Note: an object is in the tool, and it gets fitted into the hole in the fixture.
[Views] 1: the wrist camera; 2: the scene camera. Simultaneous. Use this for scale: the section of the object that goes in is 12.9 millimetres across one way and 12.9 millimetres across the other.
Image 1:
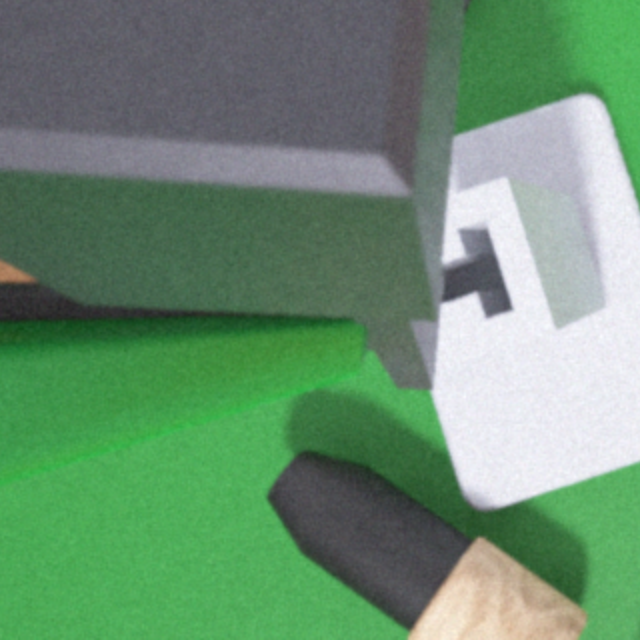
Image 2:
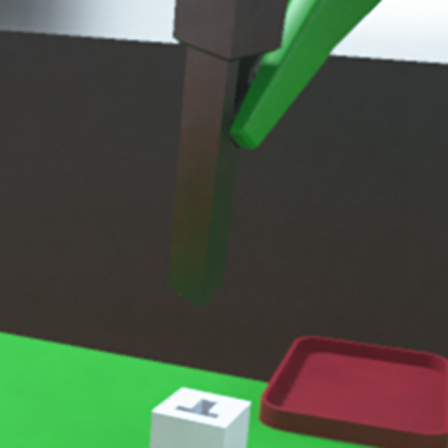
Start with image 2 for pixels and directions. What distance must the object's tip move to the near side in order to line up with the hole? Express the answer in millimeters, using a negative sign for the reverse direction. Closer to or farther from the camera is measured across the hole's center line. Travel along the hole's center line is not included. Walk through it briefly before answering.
Image 2: tip at (199, 289), hole at (202, 406)
Image 1: tip at (378, 328), hole at (454, 279)
Let g be the gap along the axis, d the offset away from image 2's camera, and s the offset to the right in image 2
s ≈ -3.4 mm
In image 2 it looks 32.7 mm out along the axis: 0.93 g + 0.36 d = 32.7
In image 1 it looks 8.5 mm out along the axis: 0.24 g + 0.83 d + 0.51 s = 8.5
Solving: g = 34.2 mm, d = 2.4 mm
Answer: 2.4
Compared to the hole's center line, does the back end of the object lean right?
Yes
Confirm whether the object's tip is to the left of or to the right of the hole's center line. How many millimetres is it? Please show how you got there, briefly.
Tip at (199, 289), hole at (202, 406)
Gap along the axis ≈ 34.1 mm
Pushed straight in, it lands at (191, 402)
Its miss has a component of 11.7 px left
Scale that way ≈ 3.4 px/mm
Offset = 11.7 / 3.4 = 3.4 mm
Answer: Left, 3.4 mm
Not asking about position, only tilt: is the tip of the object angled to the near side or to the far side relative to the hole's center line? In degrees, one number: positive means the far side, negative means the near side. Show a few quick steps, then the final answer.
If it were straight, the object would be seen about 77° from end-on
It's seen about 59° from end-on
Its back end leans 77 - 59 = 18° to the near side, so its tip points to the far side
Answer: 18
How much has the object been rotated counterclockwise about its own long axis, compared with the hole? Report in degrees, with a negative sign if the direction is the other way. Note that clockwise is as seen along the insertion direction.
-21
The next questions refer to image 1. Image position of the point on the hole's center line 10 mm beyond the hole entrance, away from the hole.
(435, 281)
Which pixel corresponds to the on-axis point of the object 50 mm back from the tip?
(322, 222)
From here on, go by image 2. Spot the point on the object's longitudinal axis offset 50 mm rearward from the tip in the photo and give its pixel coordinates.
(219, 114)
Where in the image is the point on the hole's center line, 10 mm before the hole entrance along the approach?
(205, 374)
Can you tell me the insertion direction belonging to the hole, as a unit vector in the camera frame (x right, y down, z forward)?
[-0.08, 0.93, 0.35]
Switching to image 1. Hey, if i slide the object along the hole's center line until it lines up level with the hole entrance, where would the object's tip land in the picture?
(455, 310)
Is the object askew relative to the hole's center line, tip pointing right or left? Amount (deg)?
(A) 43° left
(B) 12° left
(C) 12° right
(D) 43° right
B
